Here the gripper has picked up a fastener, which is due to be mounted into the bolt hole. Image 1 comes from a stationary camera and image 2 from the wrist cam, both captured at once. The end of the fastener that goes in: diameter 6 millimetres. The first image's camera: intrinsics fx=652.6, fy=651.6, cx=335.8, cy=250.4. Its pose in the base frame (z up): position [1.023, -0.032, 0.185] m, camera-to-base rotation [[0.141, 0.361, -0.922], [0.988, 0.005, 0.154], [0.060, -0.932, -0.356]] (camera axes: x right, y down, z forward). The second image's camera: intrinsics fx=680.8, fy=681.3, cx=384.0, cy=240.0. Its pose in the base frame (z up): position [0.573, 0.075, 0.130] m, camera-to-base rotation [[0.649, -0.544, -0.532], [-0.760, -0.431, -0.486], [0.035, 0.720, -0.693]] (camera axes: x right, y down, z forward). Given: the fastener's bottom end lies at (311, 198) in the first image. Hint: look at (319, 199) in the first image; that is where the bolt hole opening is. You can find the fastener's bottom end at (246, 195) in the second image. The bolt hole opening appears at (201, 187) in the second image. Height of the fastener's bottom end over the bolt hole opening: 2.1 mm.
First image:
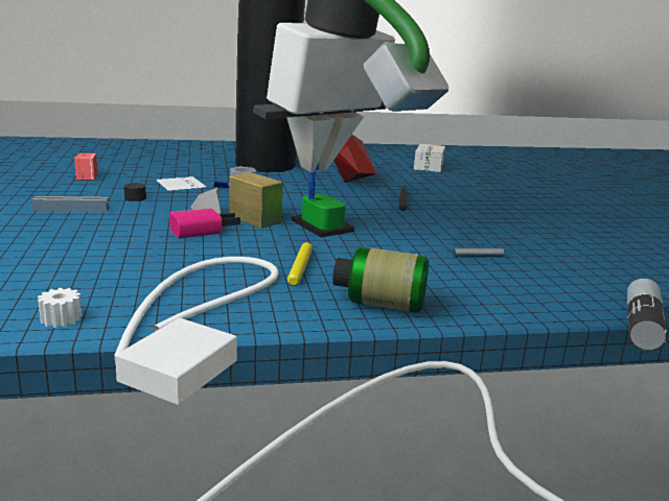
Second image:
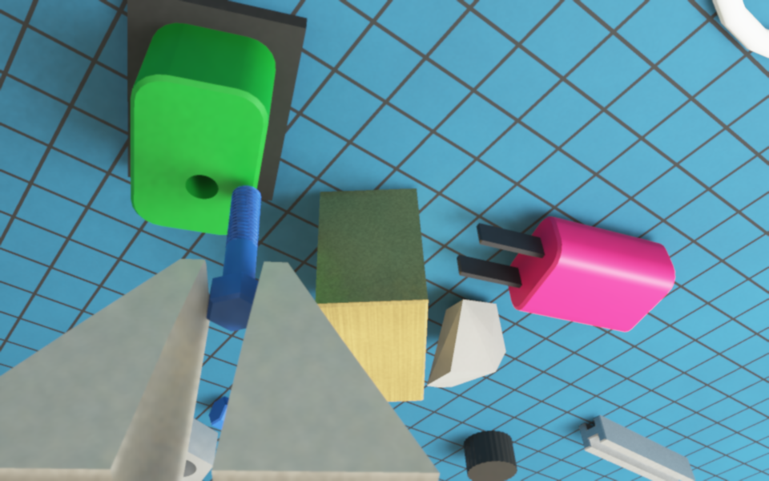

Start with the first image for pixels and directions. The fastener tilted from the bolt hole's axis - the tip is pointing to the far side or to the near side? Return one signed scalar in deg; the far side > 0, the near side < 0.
2.8
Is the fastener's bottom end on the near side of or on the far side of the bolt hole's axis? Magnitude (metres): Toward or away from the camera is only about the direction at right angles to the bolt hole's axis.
Near side, 0.0063 m
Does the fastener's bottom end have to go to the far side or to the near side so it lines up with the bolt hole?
Far side
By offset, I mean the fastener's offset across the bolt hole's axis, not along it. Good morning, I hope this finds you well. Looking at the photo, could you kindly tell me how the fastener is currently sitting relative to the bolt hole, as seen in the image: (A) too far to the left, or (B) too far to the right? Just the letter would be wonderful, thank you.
A
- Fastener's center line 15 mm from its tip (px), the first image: (311, 181)
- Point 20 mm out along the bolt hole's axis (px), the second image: (185, 258)
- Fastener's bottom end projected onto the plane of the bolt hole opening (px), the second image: (247, 188)
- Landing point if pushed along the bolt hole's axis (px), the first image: (311, 200)
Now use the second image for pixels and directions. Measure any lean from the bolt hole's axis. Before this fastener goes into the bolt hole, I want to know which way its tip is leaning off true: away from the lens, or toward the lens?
Away from the lens
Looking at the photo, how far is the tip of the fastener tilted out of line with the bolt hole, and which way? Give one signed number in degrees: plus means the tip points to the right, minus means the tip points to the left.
-2.1°
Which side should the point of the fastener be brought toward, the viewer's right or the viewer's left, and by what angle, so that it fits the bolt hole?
The viewer's right, 2.1°
